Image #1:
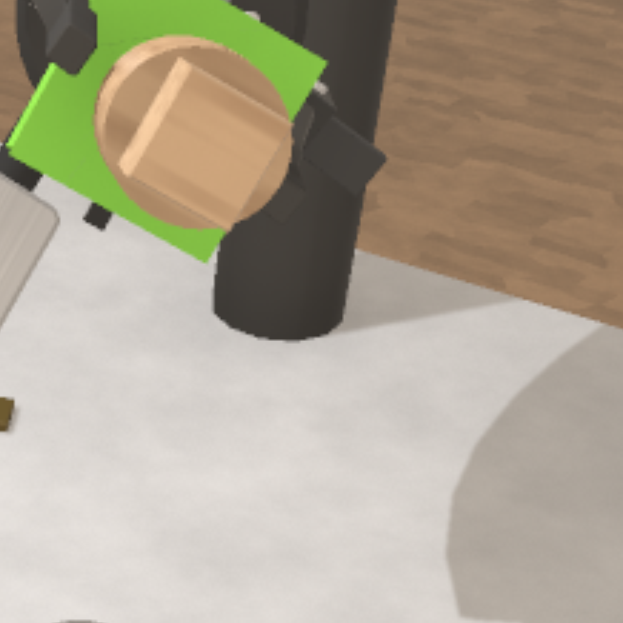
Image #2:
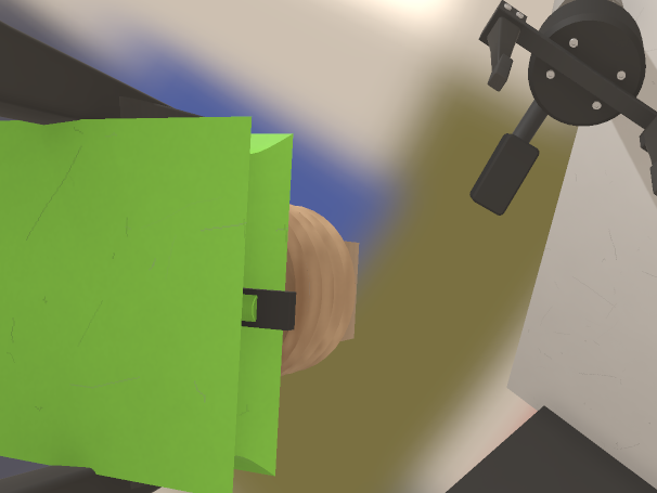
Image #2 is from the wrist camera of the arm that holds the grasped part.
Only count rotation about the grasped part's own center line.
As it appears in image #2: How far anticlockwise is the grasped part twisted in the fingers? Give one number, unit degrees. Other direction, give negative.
-5
